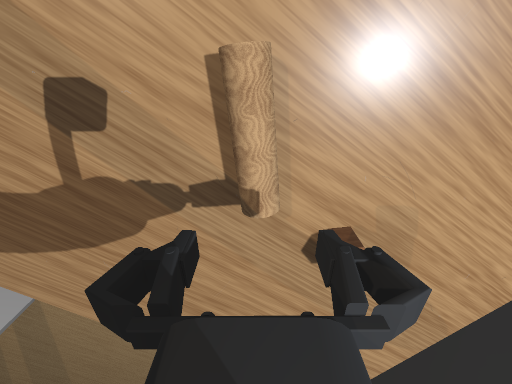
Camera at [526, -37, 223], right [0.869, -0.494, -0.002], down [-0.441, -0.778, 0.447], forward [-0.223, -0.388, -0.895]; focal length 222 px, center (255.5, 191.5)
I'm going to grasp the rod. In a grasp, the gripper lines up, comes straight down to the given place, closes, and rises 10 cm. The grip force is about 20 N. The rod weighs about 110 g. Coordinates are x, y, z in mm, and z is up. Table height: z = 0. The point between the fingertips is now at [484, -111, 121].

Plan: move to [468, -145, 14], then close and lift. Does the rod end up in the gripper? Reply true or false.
true

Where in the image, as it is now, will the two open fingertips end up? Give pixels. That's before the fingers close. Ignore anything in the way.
[227, 206] and [290, 206]

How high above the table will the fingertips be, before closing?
14 mm

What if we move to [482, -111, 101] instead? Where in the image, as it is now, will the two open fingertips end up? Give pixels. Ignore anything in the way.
[201, 225] and [305, 224]
